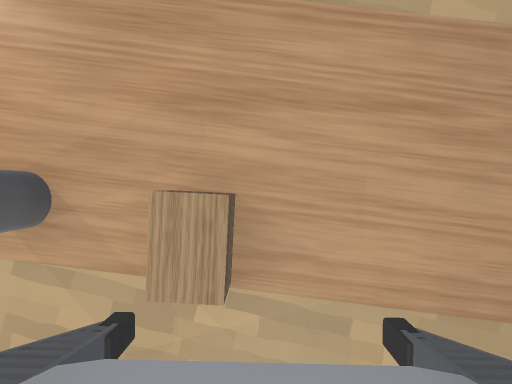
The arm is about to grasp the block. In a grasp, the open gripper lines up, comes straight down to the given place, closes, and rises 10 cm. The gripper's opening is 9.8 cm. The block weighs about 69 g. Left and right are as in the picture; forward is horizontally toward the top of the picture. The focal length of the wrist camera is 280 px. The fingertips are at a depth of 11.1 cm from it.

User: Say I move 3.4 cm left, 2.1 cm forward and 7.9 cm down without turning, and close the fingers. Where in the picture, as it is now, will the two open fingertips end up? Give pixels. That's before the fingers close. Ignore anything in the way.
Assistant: (137, 237) and (281, 239)

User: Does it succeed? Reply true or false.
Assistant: true

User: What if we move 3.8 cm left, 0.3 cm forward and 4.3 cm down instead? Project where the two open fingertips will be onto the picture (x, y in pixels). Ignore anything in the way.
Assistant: (102, 281) and (279, 285)

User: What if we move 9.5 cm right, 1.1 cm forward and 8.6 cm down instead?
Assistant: (324, 250) and (465, 253)

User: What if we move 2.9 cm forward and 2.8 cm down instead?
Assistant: (159, 241) and (357, 244)

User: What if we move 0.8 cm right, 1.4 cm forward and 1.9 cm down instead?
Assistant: (170, 276) and (382, 280)
